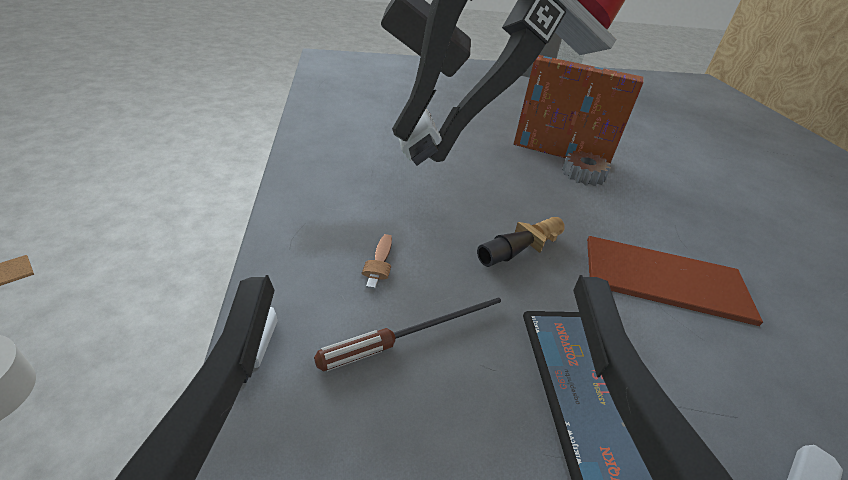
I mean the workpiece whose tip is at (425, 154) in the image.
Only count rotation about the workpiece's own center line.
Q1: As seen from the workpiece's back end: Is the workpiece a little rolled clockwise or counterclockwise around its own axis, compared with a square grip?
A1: counterclockwise
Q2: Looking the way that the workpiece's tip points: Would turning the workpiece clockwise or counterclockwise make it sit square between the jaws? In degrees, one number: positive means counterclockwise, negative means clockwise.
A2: -19
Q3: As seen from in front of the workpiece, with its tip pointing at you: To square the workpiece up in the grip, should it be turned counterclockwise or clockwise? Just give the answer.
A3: counterclockwise
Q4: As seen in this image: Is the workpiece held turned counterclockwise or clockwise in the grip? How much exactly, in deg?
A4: 19° clockwise
